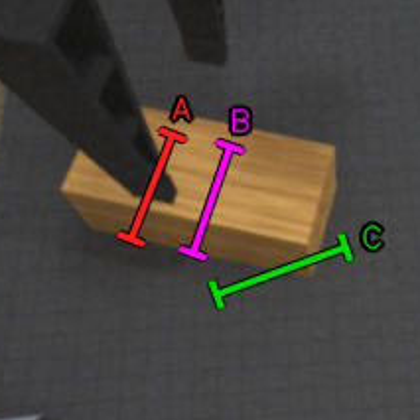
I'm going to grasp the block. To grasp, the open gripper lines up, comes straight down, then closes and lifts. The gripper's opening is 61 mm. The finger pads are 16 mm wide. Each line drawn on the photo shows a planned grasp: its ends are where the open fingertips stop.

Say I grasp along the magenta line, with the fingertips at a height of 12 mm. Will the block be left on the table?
No.
